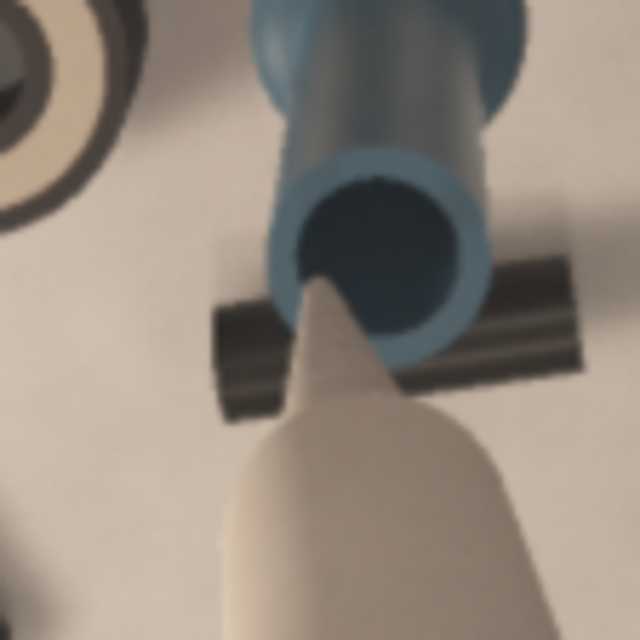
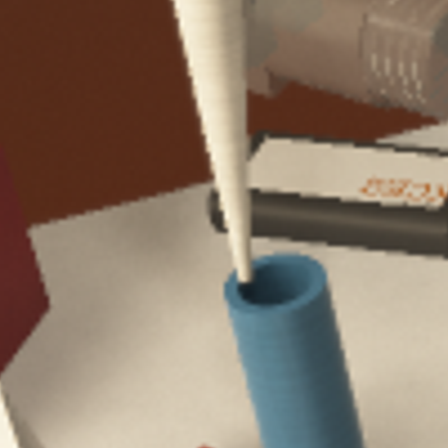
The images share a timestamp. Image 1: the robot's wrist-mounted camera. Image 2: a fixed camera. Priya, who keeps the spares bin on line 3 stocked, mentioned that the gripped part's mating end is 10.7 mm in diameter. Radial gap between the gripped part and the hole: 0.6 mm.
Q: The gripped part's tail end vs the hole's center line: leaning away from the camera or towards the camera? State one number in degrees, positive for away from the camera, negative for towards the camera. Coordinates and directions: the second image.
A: 8
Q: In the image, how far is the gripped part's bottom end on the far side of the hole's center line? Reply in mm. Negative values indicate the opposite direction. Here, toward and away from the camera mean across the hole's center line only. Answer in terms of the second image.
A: -1
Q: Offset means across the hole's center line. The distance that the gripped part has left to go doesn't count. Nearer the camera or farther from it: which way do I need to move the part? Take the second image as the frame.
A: Farther from it.
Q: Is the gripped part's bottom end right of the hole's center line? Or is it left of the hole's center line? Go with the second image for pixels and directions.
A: Left
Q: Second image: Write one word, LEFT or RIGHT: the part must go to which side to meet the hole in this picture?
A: RIGHT
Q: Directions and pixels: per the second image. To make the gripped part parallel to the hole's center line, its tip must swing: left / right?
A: Right
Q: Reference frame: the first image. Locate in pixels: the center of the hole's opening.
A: (378, 257)
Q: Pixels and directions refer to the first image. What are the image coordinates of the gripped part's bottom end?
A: (319, 292)
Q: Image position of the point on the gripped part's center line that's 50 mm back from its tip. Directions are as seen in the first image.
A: (365, 526)
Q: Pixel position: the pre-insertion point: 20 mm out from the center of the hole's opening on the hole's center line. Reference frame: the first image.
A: (372, 371)
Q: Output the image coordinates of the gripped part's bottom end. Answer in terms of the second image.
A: (246, 278)
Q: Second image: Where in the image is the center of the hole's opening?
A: (275, 283)
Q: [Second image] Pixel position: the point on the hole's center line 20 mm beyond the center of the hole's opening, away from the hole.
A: (250, 179)
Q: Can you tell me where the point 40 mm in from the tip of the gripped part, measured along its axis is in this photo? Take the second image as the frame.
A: (214, 42)
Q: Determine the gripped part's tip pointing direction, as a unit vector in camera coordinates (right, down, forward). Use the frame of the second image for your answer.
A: [0.00, 0.85, 0.52]
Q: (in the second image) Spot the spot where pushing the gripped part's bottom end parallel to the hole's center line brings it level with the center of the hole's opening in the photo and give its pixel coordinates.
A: (249, 293)
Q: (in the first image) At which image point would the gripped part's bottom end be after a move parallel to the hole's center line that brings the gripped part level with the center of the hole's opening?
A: (320, 277)
